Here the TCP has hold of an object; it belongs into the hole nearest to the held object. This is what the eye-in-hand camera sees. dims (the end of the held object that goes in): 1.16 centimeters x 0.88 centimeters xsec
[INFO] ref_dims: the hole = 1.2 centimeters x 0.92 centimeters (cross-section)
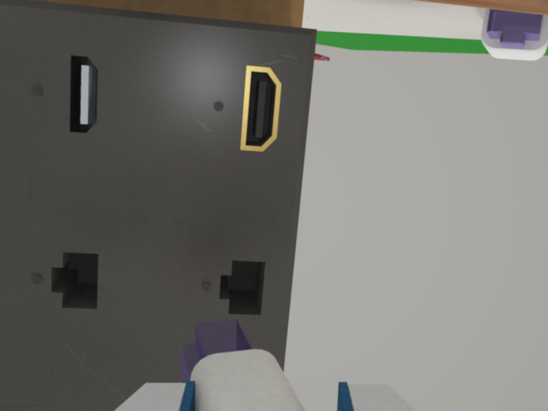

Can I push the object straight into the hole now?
Not yet. Swing the object's back end 8.6 degrees left, pivoting on its tip. Roll it 4.3 degrees clockwise, as seen from its back end. Move the object 7 mm right and 1 mm farther from the camera. Then push it straight in.
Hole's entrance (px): [246, 288]
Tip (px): [216, 354]
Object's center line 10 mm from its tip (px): [227, 386]
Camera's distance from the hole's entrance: 12.6 cm
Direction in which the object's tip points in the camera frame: [-0.26, -0.21, 0.94]
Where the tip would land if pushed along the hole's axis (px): [213, 286]
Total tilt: 8.7 degrees
